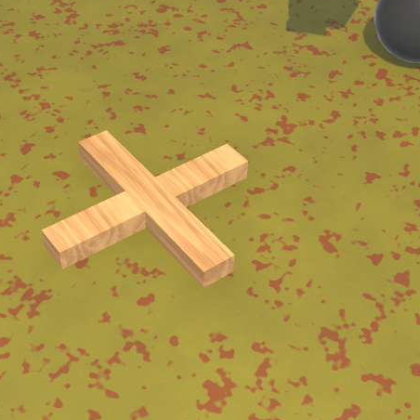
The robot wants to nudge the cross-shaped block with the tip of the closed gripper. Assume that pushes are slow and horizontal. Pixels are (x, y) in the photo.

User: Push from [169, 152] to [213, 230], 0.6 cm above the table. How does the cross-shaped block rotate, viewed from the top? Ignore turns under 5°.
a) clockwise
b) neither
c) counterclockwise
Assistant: a
